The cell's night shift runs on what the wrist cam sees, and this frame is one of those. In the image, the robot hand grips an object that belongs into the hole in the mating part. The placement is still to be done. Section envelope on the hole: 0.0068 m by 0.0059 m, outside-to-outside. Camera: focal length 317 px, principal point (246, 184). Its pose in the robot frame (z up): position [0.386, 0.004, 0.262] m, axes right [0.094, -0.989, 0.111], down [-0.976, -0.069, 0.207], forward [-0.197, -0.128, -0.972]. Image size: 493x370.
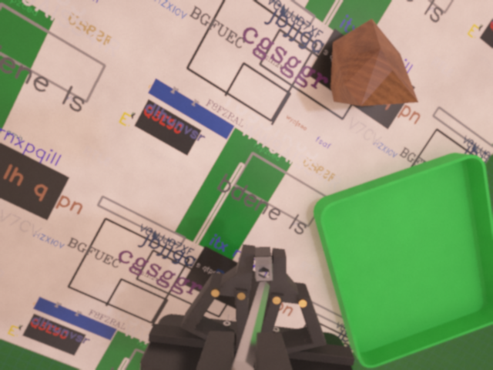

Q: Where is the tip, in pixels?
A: (263, 286)
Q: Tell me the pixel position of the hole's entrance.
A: (263, 272)
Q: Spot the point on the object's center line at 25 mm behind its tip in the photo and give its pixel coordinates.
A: (259, 303)
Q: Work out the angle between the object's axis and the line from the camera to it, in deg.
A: 17
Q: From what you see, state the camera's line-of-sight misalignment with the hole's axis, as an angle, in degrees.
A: 28
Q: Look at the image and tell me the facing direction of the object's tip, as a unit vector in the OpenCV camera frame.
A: [0.13, 0.03, 0.99]
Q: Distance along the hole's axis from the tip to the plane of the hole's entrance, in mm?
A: 9.4 mm
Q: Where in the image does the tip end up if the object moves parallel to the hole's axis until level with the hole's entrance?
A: (263, 277)
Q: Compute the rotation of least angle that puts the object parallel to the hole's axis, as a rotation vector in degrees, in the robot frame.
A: [7, -13, 2]
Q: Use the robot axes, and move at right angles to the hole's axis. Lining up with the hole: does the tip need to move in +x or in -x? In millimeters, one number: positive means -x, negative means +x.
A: -2.7
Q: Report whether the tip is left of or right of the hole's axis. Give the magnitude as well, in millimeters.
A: 0.3 mm left
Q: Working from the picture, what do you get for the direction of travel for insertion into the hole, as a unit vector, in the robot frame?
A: [0.02, -0.14, -0.99]
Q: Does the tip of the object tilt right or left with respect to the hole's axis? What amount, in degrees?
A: 5° right
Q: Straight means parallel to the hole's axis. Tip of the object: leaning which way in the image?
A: Right
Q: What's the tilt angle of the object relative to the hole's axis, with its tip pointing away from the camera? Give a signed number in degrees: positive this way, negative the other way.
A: 14
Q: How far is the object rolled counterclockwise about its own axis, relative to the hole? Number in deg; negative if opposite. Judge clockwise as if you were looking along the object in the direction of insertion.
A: -21
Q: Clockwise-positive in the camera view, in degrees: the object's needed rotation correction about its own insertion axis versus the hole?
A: -21°
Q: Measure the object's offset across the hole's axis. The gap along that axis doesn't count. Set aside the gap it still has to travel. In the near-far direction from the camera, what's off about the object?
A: It's too far from the camera.
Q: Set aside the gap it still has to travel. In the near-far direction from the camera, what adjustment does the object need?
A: Move it nearer the camera.
